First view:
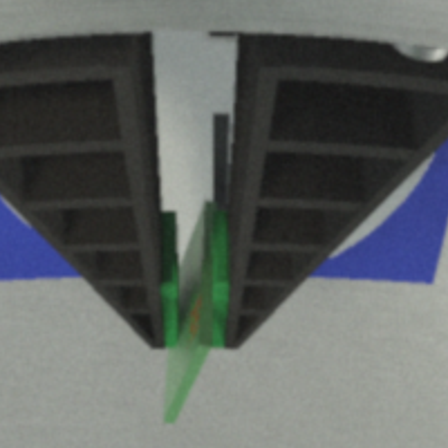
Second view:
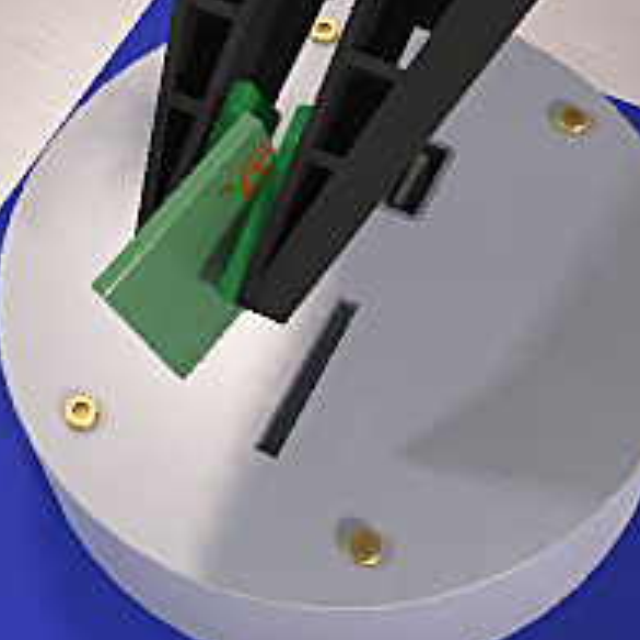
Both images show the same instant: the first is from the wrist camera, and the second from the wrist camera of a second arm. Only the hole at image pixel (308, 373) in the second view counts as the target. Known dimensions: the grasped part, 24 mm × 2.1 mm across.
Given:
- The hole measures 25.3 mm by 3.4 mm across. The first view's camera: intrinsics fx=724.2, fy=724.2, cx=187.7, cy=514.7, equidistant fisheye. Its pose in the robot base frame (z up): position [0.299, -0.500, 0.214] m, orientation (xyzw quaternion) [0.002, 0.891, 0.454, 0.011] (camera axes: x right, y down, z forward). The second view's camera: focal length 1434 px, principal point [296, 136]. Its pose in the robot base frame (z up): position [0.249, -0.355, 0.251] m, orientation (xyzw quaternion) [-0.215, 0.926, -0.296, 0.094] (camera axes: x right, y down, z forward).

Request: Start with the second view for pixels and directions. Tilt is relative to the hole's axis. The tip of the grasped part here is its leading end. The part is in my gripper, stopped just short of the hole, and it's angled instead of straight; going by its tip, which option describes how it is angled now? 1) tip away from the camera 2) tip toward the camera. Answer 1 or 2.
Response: 1
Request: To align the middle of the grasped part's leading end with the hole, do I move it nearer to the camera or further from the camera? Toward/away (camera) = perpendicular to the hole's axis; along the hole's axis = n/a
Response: further
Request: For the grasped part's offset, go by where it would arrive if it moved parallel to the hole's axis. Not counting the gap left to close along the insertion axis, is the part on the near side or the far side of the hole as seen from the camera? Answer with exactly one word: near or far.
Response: near
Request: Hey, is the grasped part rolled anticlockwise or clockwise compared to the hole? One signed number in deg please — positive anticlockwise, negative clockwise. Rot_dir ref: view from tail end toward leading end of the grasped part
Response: -15
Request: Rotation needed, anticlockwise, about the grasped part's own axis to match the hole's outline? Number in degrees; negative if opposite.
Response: +15
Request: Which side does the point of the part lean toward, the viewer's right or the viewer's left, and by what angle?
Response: The viewer's right, 9°
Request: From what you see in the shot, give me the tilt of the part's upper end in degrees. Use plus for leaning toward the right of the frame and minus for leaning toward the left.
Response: -9°
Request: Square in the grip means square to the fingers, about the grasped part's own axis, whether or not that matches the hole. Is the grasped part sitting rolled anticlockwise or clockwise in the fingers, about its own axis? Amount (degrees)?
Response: 15 degrees clockwise
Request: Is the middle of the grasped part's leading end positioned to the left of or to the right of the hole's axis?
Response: left
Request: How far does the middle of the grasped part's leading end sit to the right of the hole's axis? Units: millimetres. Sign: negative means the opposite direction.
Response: -7.1
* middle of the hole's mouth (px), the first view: [221, 168]
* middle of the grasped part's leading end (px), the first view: [193, 245]
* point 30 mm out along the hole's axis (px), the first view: [224, 244]
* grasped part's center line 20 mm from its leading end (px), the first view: [188, 329]
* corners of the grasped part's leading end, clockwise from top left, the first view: [204, 198], [216, 201], [183, 285], [172, 283]
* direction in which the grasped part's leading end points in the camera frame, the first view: [0.04, -0.92, 0.38]
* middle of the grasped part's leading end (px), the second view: [243, 300]
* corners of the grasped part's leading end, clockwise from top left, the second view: [300, 221], [313, 231], [183, 381], [171, 371]
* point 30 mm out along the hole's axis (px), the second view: [297, 257]
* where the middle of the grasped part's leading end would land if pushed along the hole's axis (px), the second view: [256, 386]
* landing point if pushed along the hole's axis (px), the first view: [194, 187]
